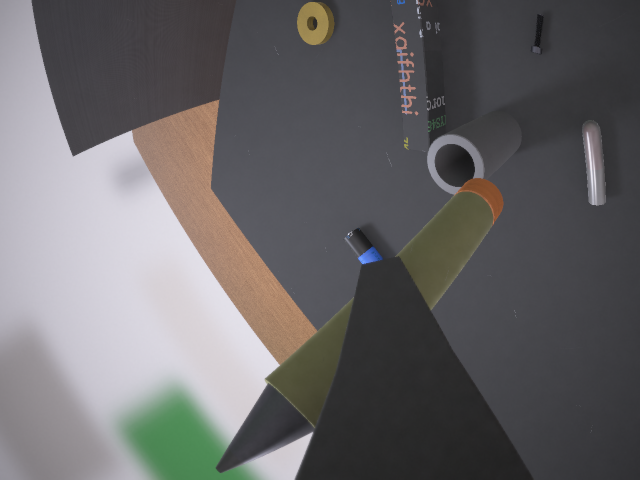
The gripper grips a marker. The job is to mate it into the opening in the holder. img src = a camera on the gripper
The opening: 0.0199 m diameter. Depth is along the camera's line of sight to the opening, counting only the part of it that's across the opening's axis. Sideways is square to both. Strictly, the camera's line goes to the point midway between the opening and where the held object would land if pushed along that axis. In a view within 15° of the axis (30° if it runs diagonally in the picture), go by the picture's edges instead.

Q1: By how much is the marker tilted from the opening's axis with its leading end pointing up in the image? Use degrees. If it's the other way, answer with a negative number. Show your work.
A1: Leading end at (482, 198)
50 mm back along its center line: (418, 276)
If it were straight, that would be at (417, 262)
The difference has a component of 12.4 px down in the image
At about 3.37 px/mm, that's 12.4 / 3.37 = 3.7 mm
Its back end leans asin(3.7 / 50) = 4° that way, so its leading end points up in the image
Final answer: 4
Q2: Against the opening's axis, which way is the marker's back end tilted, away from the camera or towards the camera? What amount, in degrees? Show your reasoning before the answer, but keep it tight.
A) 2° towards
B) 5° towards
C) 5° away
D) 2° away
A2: If it were straight, the marker would be seen about 31° from end-on
It's seen about 36° from end-on
Its back end leans 36 - 31 = 5° away from the camera, so its leading end points towards the camera
Final answer: C
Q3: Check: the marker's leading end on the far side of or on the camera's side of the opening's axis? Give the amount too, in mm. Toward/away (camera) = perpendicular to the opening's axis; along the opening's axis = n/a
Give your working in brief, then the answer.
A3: Leading end at (482, 198), opening at (454, 165)
Gap along the axis ≈ 10.4 mm
Pushed straight in, it lands at (491, 189)
Its miss has a component of 14.2 px towards the camera
Scale that way ≈ 1.96 px/mm
Offset = 14.2 / 1.96 = 7.2 mm
Final answer: Camera's side, 7.2 mm
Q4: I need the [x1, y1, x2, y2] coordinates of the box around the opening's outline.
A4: [434, 143, 474, 187]
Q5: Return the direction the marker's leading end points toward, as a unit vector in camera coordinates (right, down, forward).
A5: [0.69, -0.54, 0.48]
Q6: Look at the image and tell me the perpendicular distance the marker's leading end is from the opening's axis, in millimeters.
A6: 19.3 mm
